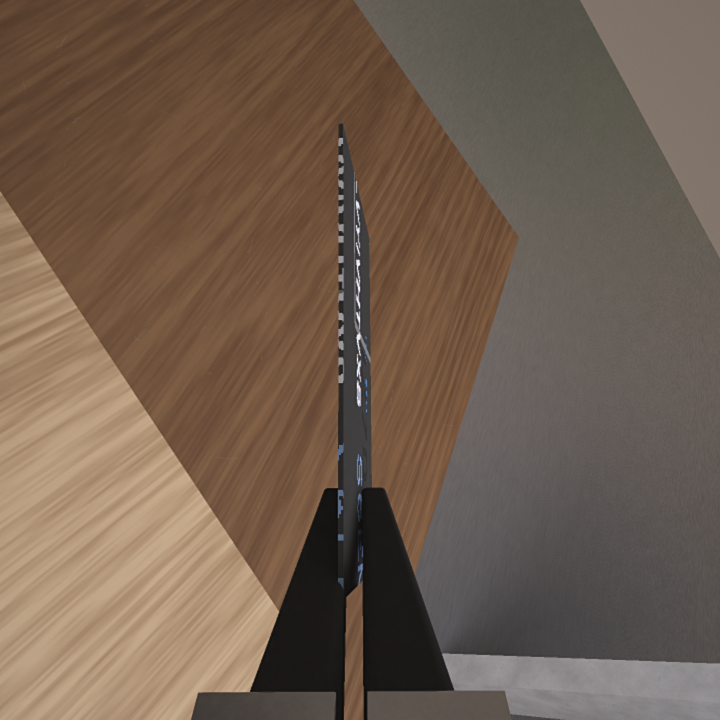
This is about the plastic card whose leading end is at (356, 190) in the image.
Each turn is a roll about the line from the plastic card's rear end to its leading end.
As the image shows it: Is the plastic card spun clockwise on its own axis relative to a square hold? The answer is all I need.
No

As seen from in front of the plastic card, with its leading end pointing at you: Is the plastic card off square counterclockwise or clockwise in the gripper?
Clockwise

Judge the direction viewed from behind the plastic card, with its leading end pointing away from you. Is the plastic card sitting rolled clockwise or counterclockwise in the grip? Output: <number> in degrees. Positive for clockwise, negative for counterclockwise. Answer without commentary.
-6
